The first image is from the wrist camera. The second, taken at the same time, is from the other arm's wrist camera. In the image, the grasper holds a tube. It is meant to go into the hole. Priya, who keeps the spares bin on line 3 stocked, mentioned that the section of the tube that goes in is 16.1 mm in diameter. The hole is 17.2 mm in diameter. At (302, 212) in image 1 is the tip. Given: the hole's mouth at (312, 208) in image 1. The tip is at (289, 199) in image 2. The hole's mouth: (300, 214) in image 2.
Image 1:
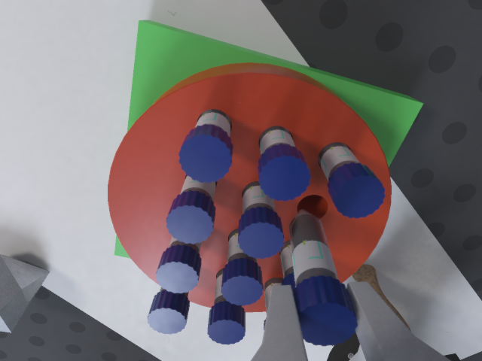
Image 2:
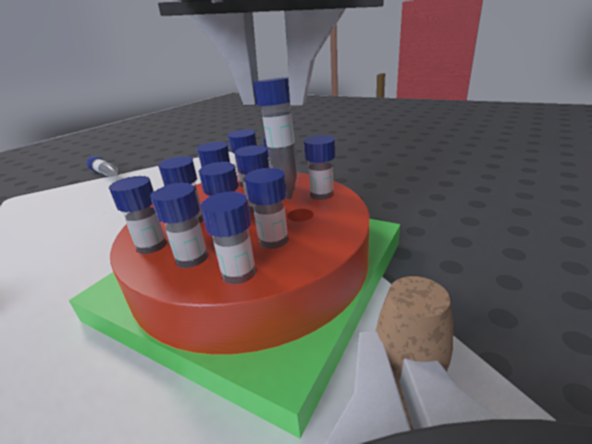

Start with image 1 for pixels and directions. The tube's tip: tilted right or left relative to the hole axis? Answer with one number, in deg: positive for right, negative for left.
2
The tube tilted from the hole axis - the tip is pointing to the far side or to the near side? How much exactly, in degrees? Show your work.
Tip at (302, 212)
50 mm back along its center line: (316, 280)
If it were straight, that would be at (323, 285)
The difference has a component of 6.1 px to the near side
At about 1.89 px/mm, that's 6.1 / 1.89 = 3.2 mm
Its tail end leans asin(3.2 / 50) = 4° that way, so its tip points to the far side
=> far side, 4°
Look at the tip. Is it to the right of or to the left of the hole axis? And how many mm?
left, 5.8 mm
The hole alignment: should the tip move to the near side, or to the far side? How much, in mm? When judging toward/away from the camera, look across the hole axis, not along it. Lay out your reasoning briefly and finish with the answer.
Image 1: tip at (302, 212), hole at (312, 208)
Image 2: tip at (289, 199), hole at (300, 214)
Let g be the gap along the axis, d the offset away from image 1's camera, and s the offset to the right in image 1
s ≈ -5.8 mm
In image 1 it looks 0.8 mm out along the axis: 0.57 g + 0.82 d + 0.02 s = 0.8
In image 2 it looks 10.3 mm out along the axis: 0.88 g - 0.48 d + 0.03 s = 10.3
Solving: g = 9.1 mm, d = -5.2 mm
=> far side, 5.2 mm
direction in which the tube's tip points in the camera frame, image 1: [0.07, -0.43, 0.90]
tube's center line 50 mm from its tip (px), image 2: (277, 118)
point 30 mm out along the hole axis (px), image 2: (296, 170)
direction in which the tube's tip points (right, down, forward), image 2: [0.12, 0.89, 0.44]
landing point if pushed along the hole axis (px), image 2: (290, 212)
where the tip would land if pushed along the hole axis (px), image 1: (299, 203)
